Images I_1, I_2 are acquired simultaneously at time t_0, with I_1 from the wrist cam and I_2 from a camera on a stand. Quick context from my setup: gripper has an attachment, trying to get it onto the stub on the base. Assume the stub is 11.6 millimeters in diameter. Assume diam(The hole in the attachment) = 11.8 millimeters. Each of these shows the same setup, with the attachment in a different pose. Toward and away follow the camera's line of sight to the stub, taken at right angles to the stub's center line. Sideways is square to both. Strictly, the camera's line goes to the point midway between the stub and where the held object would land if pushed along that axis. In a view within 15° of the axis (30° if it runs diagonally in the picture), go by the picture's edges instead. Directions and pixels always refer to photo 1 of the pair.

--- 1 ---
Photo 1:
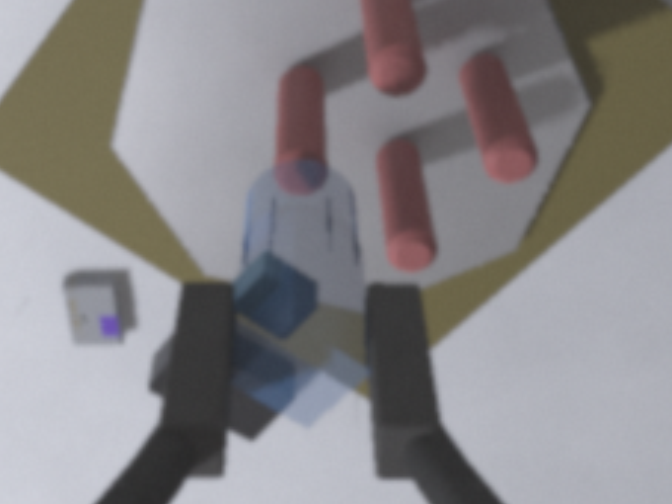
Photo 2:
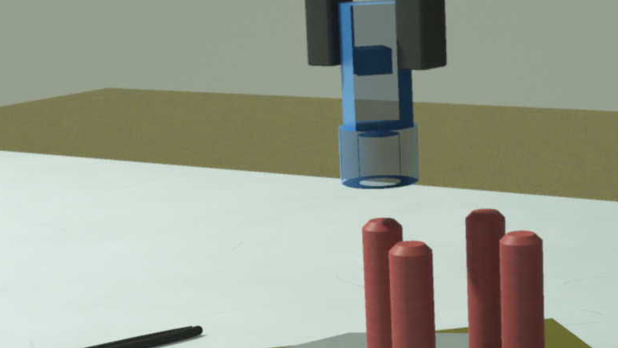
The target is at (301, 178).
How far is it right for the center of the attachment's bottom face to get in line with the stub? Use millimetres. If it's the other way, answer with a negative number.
0
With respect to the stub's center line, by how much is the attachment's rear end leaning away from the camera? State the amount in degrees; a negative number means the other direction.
0

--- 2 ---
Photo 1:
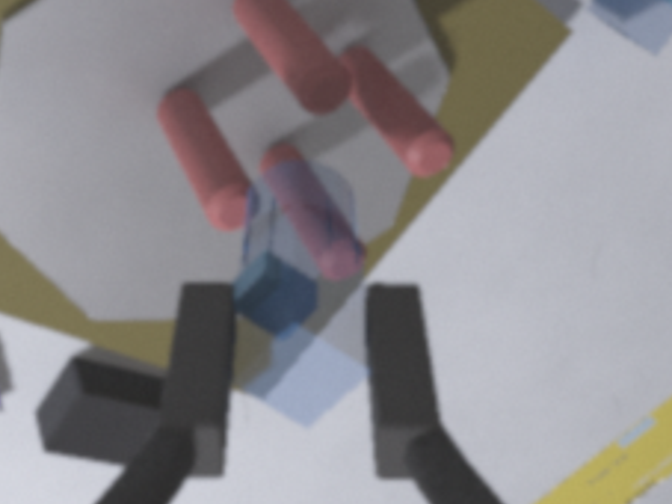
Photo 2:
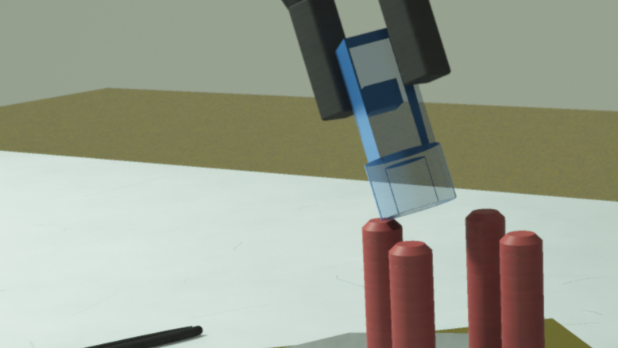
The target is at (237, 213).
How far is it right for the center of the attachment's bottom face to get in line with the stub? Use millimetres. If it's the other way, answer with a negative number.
-12
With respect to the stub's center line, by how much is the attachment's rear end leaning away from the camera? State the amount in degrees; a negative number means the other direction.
-12

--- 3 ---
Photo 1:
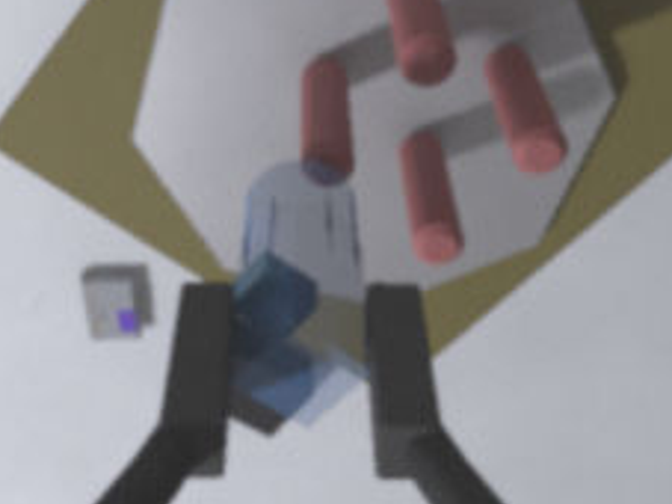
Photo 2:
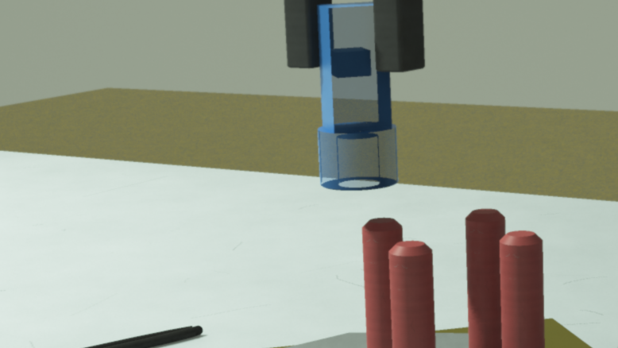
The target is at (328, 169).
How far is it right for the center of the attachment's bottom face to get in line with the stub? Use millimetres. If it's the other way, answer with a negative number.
6
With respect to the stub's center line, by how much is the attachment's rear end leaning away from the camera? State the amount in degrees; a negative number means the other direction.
0

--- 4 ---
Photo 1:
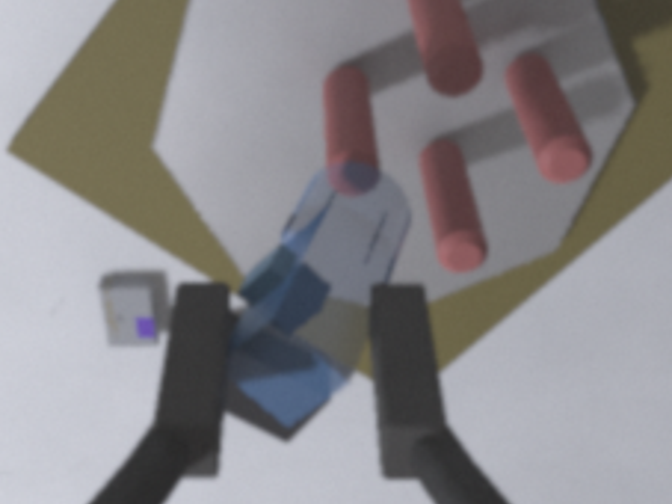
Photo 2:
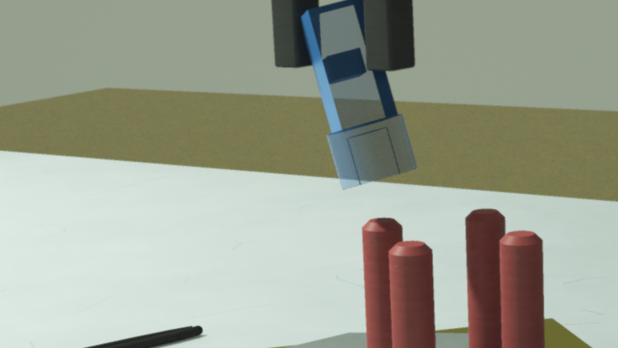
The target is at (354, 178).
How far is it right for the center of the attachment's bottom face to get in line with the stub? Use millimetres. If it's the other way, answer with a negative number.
0

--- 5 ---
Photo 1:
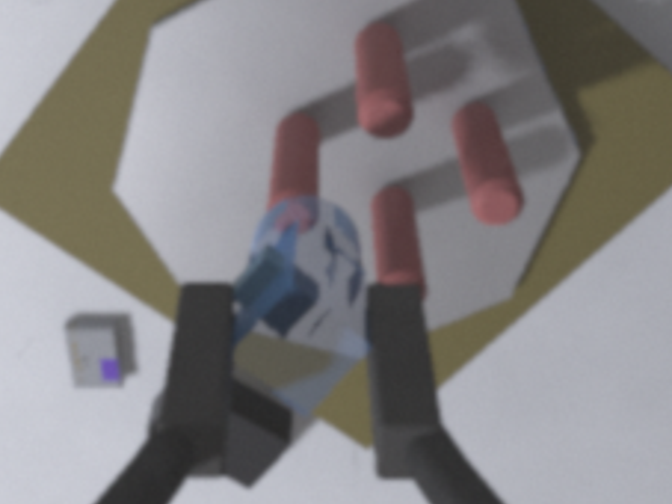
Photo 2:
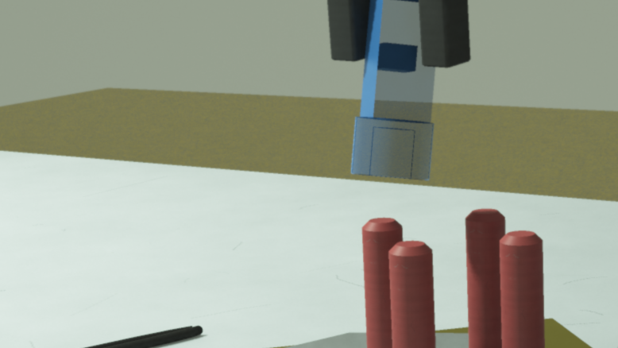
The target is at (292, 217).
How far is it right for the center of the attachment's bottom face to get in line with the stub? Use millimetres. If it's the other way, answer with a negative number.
-3
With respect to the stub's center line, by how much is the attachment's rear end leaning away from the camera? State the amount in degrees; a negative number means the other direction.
-12

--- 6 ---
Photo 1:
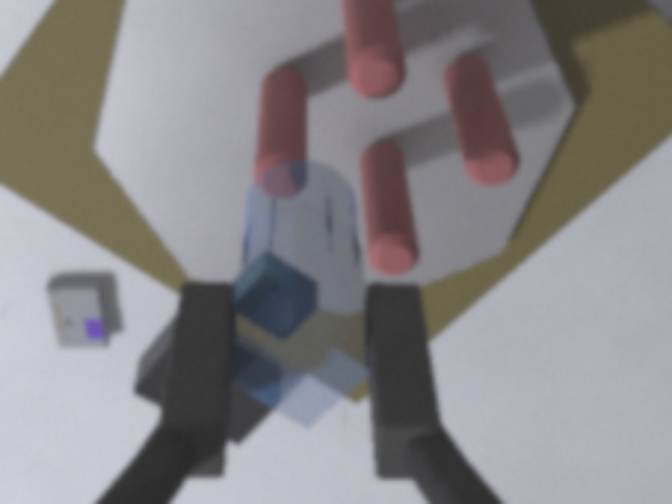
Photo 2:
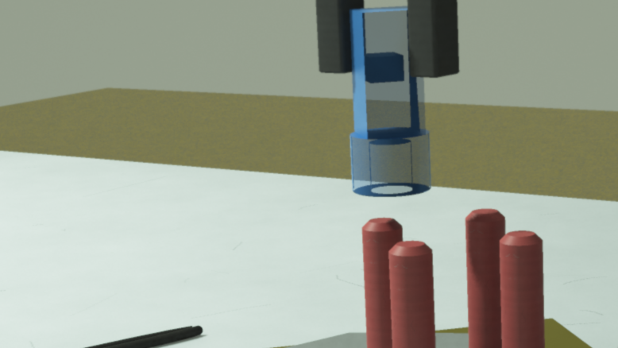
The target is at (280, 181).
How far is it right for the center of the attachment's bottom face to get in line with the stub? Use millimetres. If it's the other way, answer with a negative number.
-4
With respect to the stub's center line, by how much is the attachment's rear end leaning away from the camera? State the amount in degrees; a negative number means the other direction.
0
